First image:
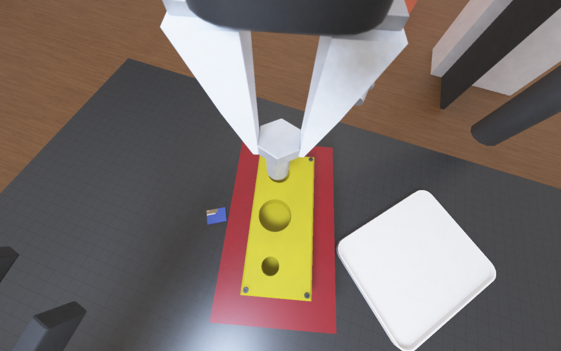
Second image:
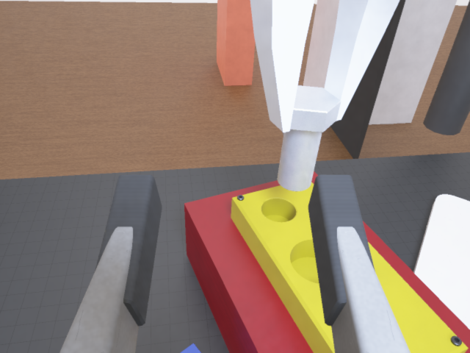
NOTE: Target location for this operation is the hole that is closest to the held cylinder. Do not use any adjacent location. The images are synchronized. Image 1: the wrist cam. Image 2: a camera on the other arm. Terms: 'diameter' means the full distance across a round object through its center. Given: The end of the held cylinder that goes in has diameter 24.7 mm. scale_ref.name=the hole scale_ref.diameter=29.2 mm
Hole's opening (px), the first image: [279, 172]
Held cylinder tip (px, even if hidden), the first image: [277, 170]
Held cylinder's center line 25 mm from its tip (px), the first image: [278, 160]
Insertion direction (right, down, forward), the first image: [-0.04, 0.38, 0.92]
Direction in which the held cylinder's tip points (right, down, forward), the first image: [-0.04, 0.38, 0.92]
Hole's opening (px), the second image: [278, 209]
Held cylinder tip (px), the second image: [293, 181]
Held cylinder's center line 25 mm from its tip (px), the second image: [298, 153]
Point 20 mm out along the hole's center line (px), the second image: [281, 190]
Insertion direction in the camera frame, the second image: [-0.05, 0.79, 0.61]
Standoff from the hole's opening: 41 mm
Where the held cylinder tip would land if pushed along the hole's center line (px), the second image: [286, 221]
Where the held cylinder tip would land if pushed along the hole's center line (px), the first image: [277, 182]
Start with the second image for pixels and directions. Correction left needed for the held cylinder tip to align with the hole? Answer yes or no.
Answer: Yes
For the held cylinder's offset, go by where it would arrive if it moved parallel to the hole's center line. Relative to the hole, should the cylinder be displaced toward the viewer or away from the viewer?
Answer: Away from the viewer
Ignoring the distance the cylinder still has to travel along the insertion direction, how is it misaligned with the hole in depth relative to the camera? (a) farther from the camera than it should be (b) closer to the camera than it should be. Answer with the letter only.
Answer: b
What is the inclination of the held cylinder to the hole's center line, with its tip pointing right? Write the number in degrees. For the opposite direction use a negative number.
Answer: 0
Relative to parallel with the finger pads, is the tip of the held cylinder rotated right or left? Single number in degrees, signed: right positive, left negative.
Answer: 0
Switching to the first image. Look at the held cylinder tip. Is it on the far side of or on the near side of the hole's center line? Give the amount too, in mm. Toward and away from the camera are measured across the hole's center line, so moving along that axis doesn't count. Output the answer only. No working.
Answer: 15 mm to the near side
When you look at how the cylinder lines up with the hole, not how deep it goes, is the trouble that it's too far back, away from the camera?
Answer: No
